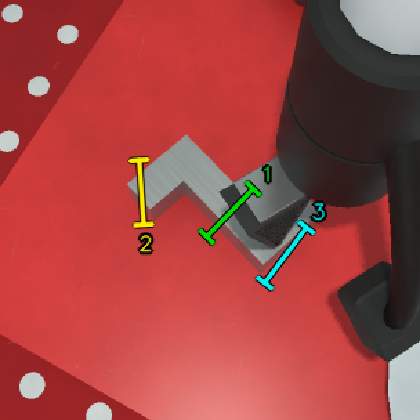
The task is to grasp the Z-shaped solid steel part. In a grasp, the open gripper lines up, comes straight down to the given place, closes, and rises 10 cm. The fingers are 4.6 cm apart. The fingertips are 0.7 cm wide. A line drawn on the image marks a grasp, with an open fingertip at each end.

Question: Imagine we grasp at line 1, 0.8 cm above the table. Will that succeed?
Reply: Yes
